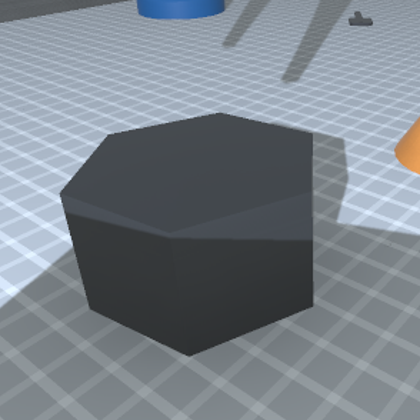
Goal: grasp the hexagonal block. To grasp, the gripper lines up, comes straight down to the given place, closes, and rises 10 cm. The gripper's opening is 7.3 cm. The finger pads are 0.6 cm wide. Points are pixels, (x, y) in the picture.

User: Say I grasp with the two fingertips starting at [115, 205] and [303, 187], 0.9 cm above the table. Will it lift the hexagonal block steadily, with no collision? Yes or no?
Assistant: No
